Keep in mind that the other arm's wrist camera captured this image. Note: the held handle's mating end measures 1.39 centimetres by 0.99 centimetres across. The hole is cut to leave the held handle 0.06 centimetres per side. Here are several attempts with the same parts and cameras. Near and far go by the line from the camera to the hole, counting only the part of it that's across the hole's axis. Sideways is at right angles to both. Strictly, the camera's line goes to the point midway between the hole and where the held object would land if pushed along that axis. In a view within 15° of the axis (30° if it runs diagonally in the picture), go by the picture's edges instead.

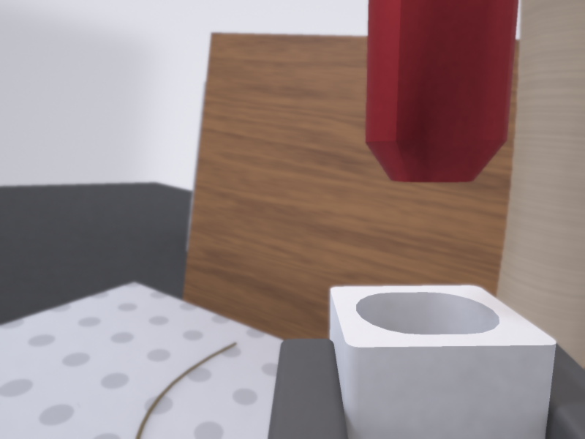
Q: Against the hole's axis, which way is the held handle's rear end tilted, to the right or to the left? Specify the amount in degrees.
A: 0 degrees
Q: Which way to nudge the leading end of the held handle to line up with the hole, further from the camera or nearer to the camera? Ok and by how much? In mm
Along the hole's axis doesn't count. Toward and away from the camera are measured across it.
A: nearer, 0.1 mm
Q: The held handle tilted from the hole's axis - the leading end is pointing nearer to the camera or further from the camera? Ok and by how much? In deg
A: 0 degrees

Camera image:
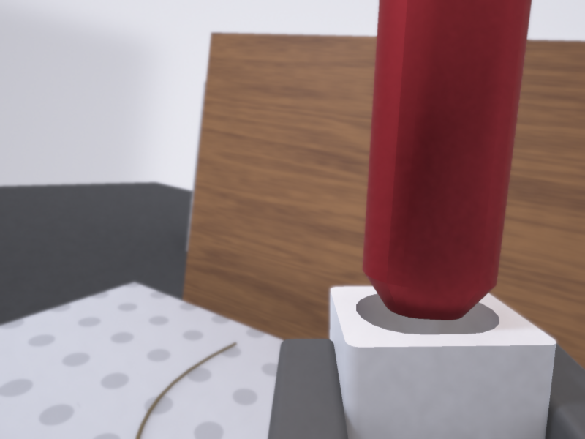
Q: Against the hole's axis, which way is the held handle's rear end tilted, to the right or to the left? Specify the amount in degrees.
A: right, 2 degrees

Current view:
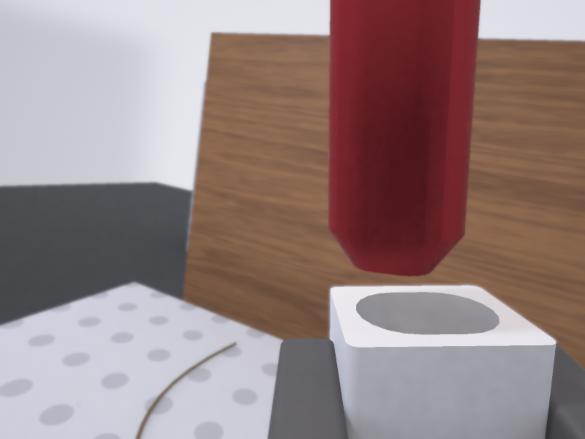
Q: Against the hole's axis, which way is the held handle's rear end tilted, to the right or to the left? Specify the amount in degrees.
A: 0 degrees
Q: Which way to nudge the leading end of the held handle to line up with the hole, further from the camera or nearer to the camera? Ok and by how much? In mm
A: further, 1.5 mm
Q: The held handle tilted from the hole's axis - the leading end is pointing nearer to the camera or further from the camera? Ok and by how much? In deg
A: 0 degrees

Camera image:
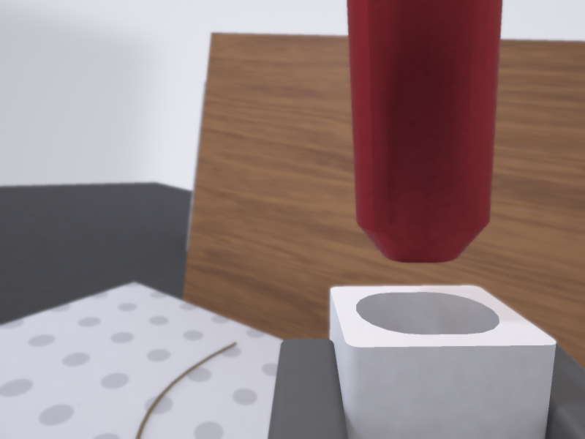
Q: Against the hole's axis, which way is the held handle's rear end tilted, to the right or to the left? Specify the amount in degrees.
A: left, 2 degrees
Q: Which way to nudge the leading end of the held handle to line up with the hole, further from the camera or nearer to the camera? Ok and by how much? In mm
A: nearer, 1.8 mm
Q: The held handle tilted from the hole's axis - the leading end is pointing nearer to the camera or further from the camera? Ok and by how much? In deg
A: further, 8 degrees

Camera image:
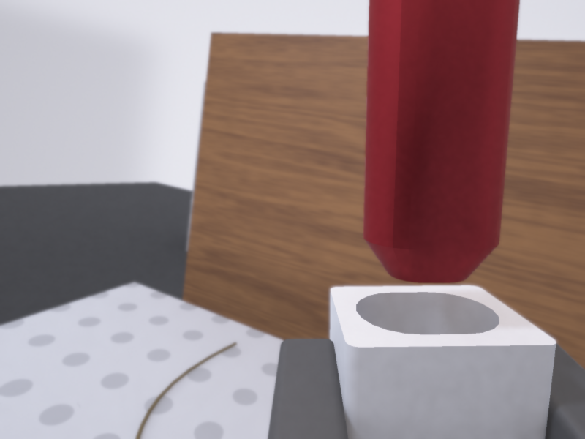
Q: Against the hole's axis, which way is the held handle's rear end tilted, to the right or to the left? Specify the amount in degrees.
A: 0 degrees
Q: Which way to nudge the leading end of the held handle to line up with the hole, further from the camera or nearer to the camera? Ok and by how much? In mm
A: 0.0 mm
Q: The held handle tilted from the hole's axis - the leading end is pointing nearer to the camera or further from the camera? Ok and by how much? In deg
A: 0 degrees

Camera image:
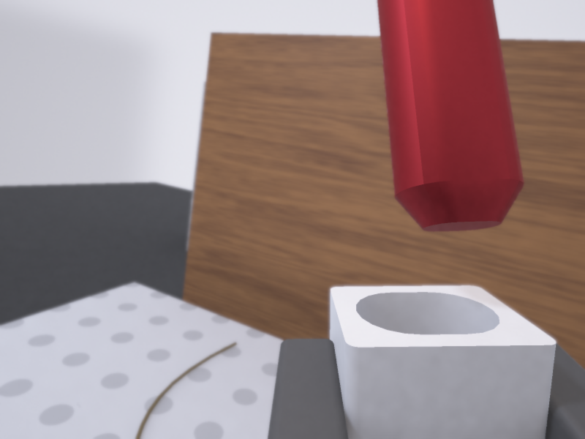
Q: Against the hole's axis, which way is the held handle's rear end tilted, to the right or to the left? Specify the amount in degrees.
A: left, 9 degrees
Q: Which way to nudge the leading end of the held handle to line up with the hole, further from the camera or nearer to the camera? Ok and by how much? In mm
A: nearer, 3.7 mm
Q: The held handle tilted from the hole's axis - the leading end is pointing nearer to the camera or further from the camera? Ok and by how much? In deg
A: nearer, 20 degrees

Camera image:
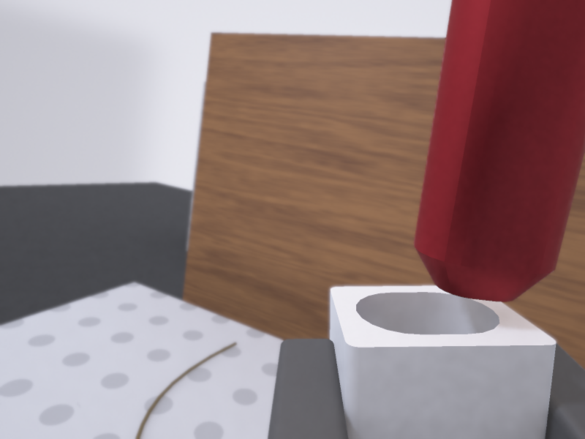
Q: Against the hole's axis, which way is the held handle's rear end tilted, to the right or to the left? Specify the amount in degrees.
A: right, 6 degrees
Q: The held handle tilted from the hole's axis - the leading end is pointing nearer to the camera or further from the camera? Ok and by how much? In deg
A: further, 2 degrees

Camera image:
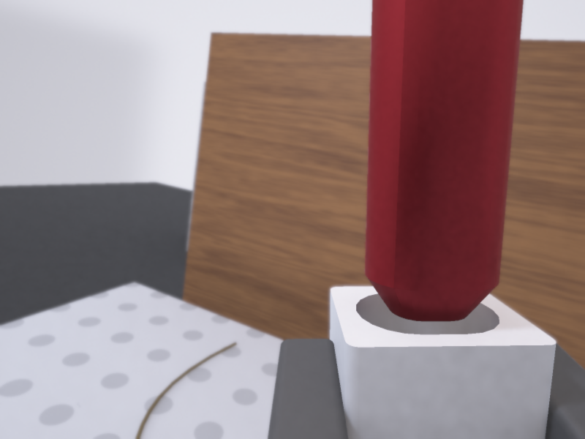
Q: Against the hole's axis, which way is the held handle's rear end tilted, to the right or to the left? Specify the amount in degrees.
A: 0 degrees
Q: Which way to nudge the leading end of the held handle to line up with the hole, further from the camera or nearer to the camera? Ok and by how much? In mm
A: further, 0.1 mm
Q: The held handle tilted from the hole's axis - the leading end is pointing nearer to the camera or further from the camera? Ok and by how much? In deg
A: 0 degrees
